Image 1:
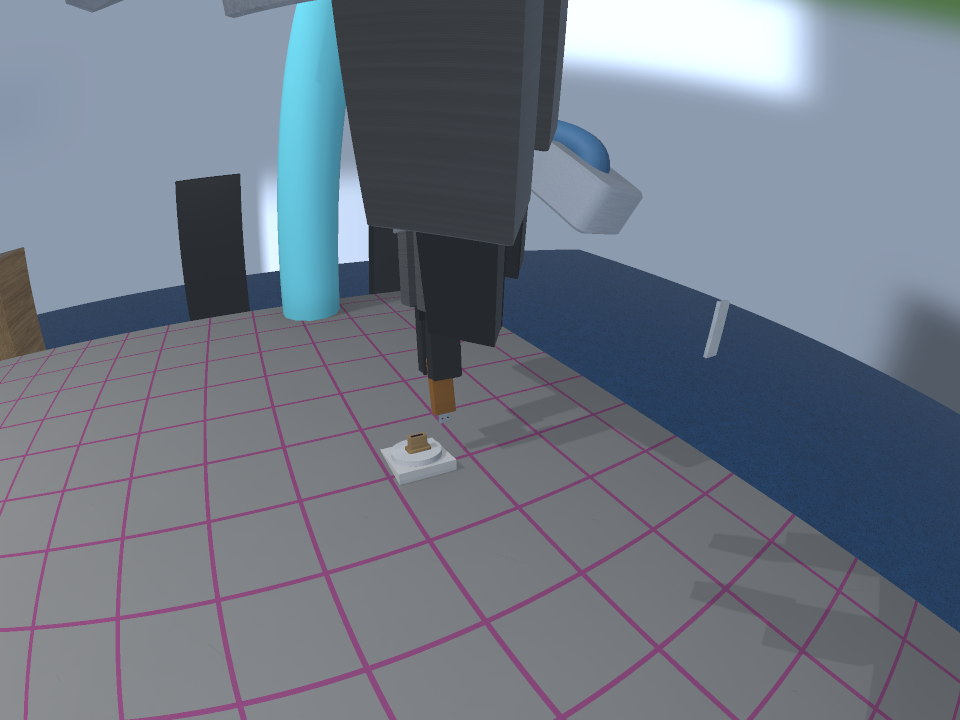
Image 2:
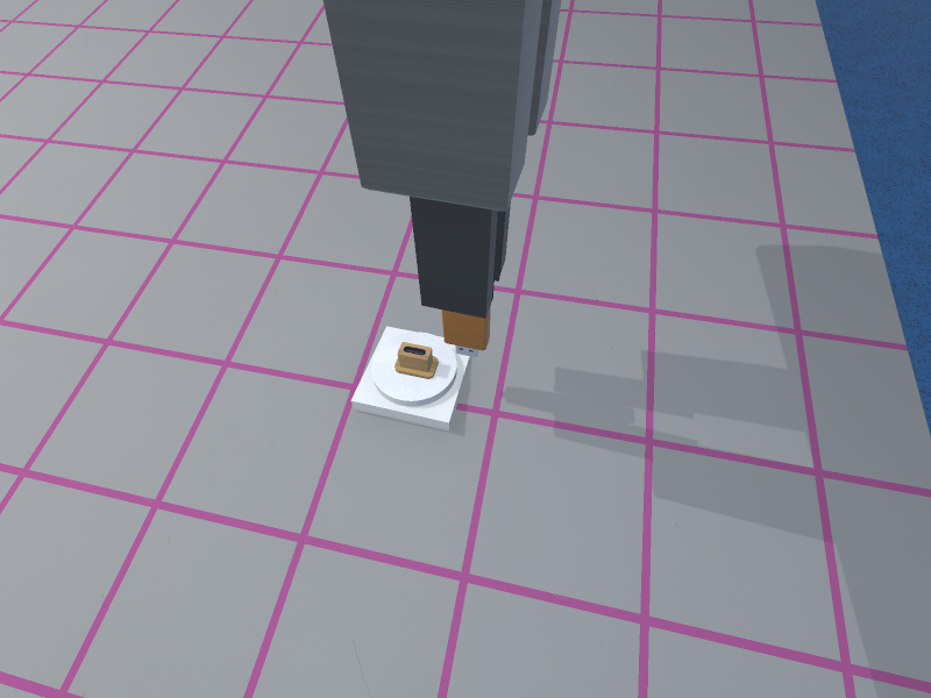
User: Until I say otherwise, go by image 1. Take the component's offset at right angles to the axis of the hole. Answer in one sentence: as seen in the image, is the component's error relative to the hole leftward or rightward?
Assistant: Its error is rightward.
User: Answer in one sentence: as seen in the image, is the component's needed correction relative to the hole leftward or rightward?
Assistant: Its needed correction is leftward.
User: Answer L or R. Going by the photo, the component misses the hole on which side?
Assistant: R
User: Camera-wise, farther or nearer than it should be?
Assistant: Farther
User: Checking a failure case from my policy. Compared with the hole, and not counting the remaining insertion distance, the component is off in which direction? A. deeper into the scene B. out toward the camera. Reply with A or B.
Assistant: A
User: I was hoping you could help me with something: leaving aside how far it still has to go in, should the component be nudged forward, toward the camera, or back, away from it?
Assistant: forward
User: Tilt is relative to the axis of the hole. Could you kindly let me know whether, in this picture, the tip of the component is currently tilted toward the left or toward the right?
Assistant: The tip is tilted toward the right.
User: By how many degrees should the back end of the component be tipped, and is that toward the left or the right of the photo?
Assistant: 2°, toward the right.
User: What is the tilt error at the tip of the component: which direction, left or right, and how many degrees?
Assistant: Right, 2°
